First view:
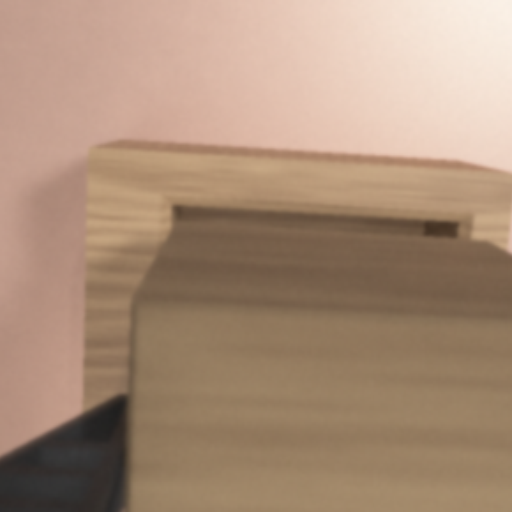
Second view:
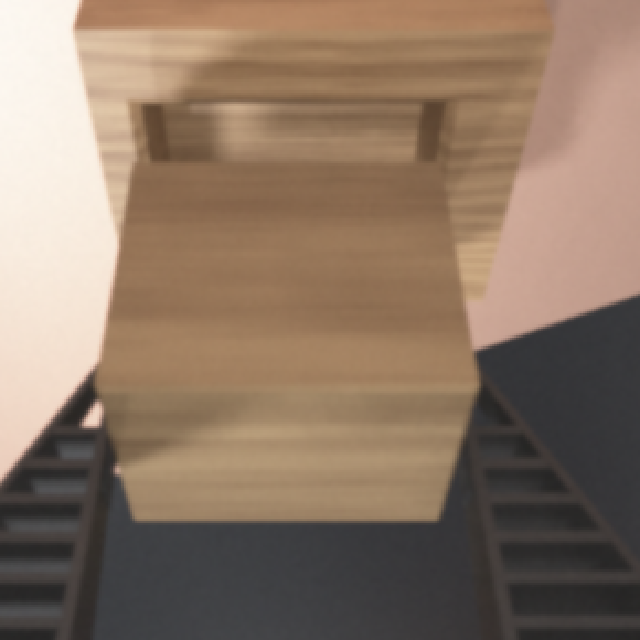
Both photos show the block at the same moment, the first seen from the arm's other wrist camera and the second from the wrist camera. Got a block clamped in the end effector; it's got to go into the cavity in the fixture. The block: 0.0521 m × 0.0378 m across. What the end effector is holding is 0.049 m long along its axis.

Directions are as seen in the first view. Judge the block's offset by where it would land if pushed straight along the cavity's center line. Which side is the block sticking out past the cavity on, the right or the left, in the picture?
right
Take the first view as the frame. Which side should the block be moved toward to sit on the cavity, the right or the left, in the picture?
left
